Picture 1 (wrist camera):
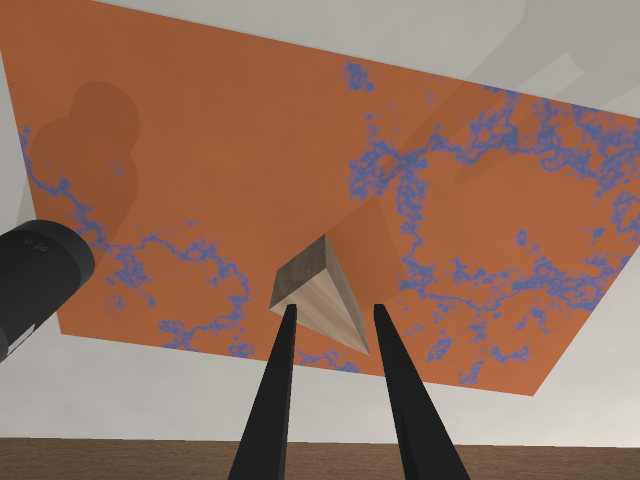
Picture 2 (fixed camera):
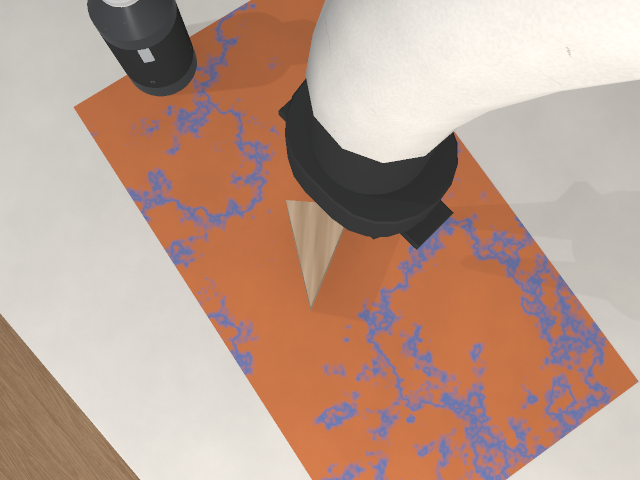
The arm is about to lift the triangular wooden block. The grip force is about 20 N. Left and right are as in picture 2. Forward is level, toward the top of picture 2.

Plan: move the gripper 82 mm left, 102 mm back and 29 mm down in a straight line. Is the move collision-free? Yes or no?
Yes
